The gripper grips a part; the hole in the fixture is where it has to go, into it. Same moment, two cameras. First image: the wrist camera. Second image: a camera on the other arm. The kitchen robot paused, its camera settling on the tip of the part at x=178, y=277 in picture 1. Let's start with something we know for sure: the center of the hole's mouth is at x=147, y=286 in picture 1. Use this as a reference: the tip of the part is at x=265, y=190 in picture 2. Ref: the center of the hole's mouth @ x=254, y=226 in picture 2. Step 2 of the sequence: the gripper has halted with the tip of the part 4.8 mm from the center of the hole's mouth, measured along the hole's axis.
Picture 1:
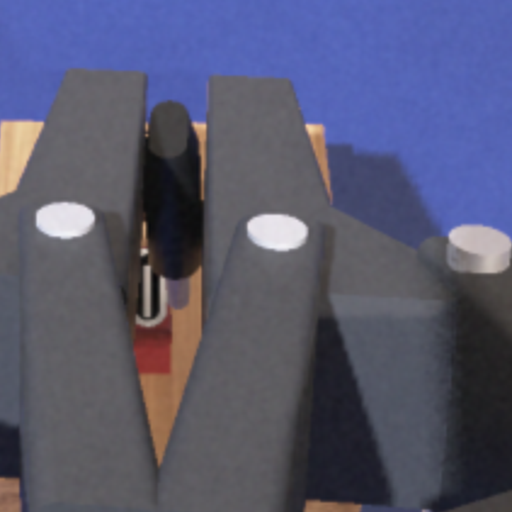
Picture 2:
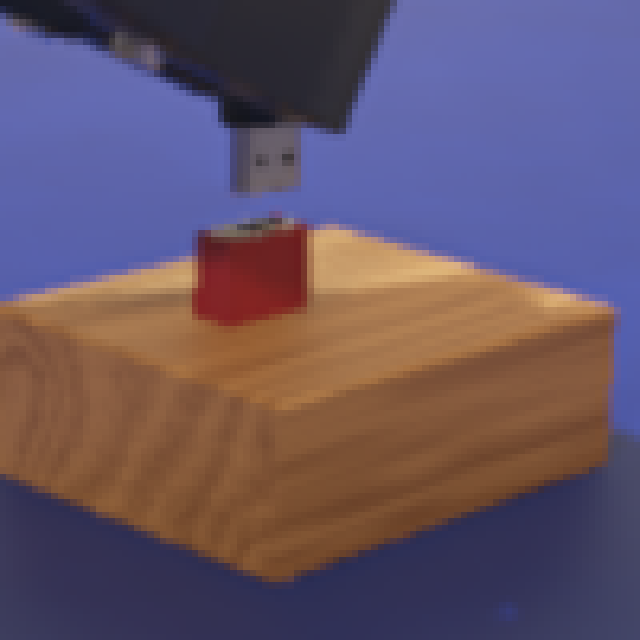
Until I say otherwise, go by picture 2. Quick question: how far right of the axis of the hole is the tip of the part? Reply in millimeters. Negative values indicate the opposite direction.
1.0

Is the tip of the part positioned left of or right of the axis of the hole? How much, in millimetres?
right, 1.0 mm

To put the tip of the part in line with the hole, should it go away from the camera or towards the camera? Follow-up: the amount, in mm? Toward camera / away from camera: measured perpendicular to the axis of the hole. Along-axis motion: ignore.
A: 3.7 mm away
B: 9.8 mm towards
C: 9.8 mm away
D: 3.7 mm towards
A

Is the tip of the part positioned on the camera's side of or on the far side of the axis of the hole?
camera's side

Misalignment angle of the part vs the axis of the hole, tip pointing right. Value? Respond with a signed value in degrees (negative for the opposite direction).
1

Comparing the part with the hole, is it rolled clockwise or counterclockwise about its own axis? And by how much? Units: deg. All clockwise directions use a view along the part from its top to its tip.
clockwise, 3 degrees

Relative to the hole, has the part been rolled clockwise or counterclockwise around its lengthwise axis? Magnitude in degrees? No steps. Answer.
clockwise, 3 degrees

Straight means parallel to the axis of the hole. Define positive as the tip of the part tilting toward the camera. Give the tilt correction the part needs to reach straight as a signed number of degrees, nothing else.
-4

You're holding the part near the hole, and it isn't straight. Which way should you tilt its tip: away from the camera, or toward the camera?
away
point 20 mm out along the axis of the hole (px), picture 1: x=148, y=177
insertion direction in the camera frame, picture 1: [0.04, 0.73, 0.69]
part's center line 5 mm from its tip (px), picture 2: x=266, y=141
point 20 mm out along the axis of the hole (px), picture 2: x=260, y=34
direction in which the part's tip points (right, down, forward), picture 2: [-0.03, 0.99, 0.14]
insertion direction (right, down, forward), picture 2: [-0.06, 0.98, 0.20]
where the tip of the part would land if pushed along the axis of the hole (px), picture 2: x=263, y=236
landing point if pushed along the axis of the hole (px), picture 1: x=178, y=302
